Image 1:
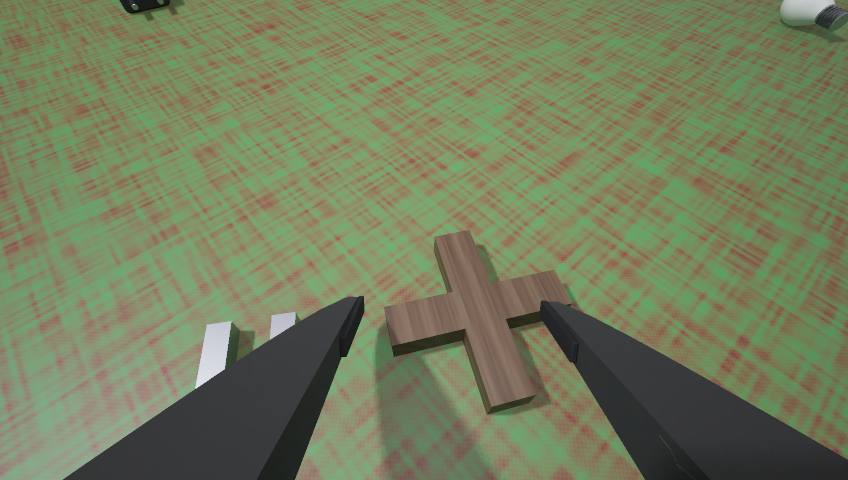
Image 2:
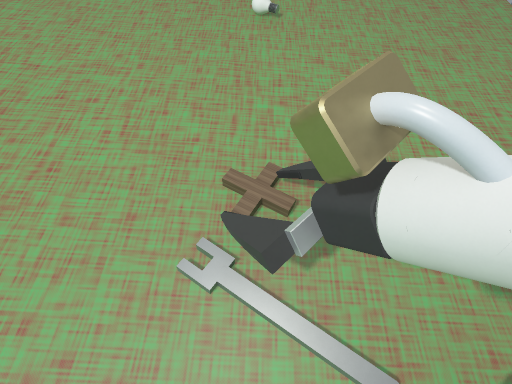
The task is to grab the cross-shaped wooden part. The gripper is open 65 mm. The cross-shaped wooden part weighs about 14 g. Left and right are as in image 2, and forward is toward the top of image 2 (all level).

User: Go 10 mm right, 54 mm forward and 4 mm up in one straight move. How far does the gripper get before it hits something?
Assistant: All the way
